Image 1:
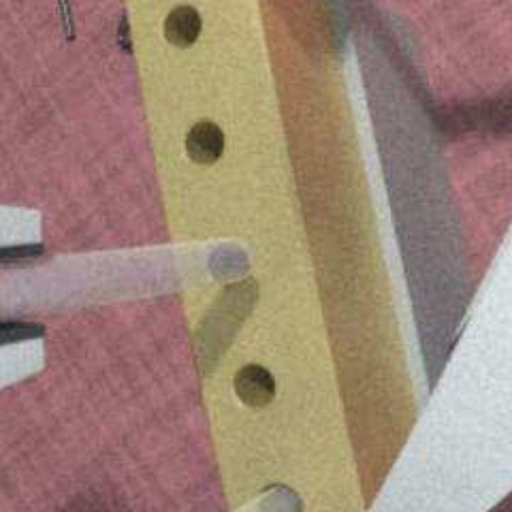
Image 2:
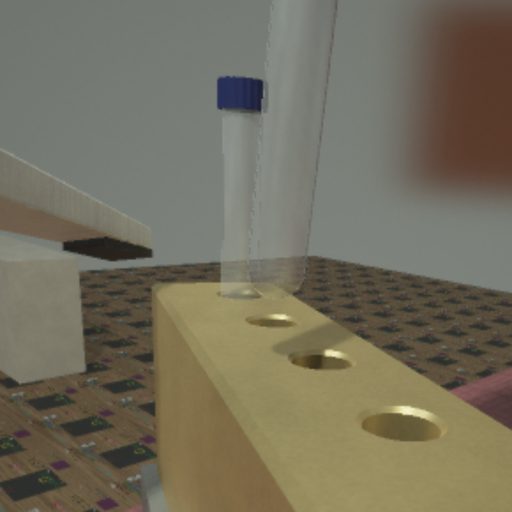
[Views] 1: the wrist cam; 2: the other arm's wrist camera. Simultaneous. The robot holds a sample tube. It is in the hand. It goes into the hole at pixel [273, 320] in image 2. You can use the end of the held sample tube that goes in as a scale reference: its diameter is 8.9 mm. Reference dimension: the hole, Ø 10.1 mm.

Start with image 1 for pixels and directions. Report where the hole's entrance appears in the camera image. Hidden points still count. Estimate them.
(253, 386)
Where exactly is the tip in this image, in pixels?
(242, 258)
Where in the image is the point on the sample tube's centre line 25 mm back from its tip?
(177, 267)
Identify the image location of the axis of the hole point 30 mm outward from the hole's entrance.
(189, 412)
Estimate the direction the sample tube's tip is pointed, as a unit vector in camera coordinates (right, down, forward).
[0.40, 0.00, 0.92]
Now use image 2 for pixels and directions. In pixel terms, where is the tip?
(273, 298)
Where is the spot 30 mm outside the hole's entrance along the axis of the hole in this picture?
(278, 168)
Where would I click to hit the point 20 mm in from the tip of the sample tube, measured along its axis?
(287, 163)
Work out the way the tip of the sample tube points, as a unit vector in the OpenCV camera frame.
[-0.14, 0.95, 0.27]
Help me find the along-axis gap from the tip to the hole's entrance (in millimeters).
10.6 mm
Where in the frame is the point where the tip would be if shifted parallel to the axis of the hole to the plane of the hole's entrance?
(271, 362)
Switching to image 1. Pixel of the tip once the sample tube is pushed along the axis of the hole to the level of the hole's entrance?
(263, 256)
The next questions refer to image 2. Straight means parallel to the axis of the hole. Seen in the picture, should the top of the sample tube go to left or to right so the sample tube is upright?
left
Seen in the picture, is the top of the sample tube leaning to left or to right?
right
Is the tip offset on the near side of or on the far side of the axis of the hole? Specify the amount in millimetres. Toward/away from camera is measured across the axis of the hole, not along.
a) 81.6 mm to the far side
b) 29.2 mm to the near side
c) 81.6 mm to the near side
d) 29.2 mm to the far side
b
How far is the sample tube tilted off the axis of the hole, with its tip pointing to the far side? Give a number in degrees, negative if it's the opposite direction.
-2
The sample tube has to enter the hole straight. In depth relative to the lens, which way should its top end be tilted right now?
Toward the lens
